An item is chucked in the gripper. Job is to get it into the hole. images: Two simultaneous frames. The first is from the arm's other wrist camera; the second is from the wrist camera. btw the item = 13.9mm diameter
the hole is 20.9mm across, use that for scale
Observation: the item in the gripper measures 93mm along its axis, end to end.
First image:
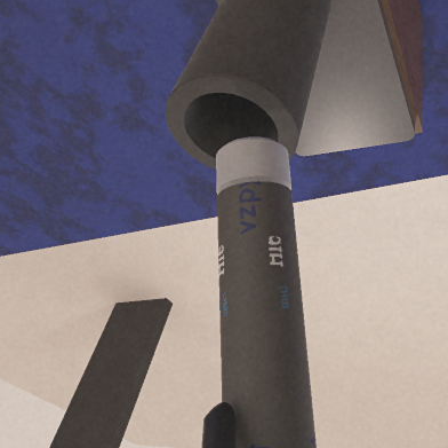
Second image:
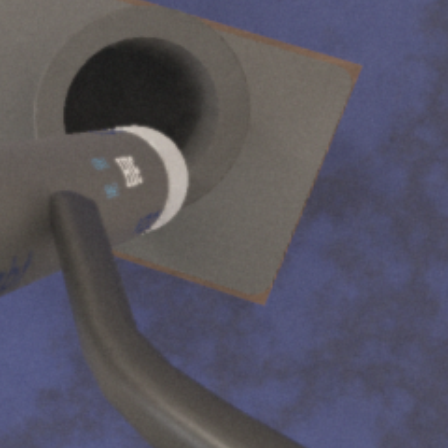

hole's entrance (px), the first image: [230, 131]
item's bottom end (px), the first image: [252, 151]
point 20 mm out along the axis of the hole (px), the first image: [202, 203]
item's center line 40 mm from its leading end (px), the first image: [265, 376]
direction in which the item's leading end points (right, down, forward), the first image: [-0.09, -0.90, 0.43]
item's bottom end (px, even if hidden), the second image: [135, 179]
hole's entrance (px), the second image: [139, 113]
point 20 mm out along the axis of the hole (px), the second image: [157, 117]
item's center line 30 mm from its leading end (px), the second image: [45, 204]
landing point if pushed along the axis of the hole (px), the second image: [129, 173]
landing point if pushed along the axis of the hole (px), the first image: [262, 119]

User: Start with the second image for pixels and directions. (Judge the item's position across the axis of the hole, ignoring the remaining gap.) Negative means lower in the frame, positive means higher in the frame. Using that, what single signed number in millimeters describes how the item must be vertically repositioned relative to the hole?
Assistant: +8 mm

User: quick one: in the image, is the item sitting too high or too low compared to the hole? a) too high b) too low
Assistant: b

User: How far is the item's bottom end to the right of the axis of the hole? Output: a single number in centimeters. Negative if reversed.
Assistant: -0.1

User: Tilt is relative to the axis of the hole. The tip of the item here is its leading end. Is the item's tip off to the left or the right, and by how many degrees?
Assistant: The right, 23.2°

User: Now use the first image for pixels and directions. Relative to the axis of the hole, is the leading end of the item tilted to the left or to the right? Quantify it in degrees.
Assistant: left, 19.7°
